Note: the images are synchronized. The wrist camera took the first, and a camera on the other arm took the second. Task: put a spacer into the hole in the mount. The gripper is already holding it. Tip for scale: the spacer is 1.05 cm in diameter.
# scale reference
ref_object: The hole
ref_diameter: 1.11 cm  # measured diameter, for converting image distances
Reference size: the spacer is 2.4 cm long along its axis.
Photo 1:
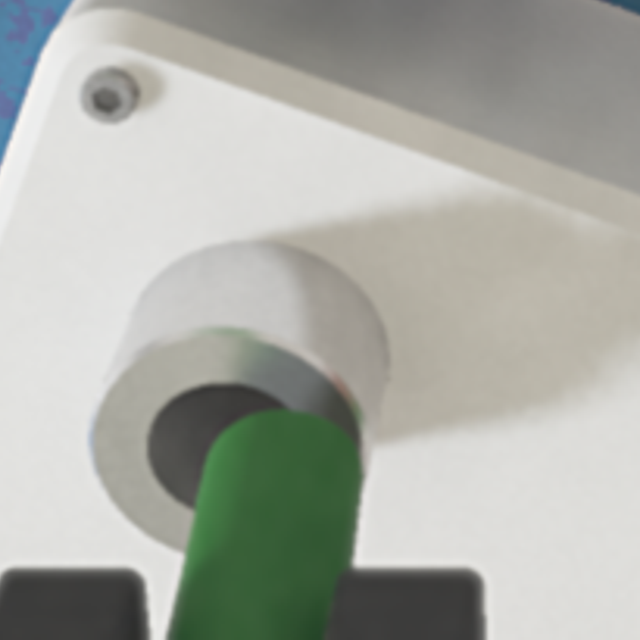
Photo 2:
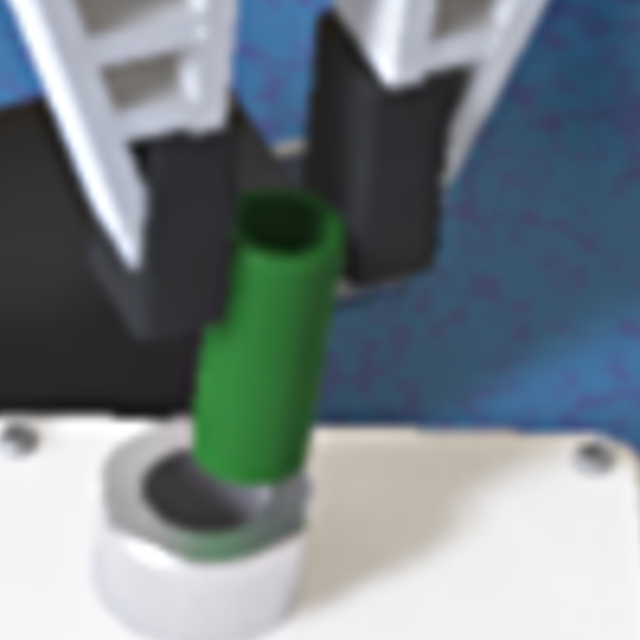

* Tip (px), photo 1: (285, 476)
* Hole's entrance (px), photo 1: (228, 451)
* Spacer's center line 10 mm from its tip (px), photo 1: (265, 587)
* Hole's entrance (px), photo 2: (204, 489)
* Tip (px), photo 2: (250, 446)
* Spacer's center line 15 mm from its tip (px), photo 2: (270, 312)
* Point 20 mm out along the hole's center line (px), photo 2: (217, 314)
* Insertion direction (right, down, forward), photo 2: [-0.03, 0.64, 0.77]
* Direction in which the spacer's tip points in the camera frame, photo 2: [-0.08, 0.66, 0.75]
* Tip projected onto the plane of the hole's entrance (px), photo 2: (247, 473)
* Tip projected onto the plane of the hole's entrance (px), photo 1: (293, 444)
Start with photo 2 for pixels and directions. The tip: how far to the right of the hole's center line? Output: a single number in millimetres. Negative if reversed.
3.7
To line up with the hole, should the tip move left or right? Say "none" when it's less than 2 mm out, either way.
Left
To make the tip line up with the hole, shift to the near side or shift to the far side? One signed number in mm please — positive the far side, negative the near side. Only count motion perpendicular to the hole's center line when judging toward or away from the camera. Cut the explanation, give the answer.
-2.5
